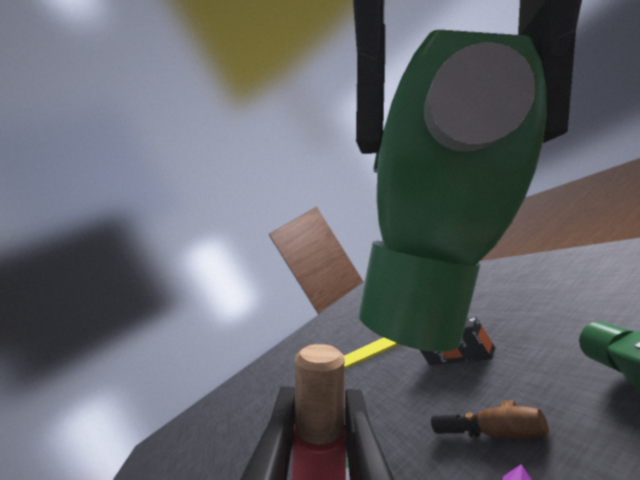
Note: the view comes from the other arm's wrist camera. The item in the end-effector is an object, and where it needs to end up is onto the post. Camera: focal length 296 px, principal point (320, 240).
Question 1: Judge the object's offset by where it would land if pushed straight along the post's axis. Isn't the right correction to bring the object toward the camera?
No

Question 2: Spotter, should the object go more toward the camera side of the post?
No

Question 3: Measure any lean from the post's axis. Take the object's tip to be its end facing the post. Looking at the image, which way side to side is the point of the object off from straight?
Left

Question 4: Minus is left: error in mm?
28 mm

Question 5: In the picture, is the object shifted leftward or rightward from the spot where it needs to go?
It's shifted rightward.
